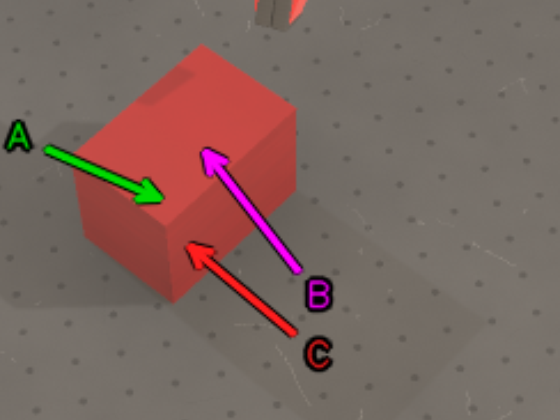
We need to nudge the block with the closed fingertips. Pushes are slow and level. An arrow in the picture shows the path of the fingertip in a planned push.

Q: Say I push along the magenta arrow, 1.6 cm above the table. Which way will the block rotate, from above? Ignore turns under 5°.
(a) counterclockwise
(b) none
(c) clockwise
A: a
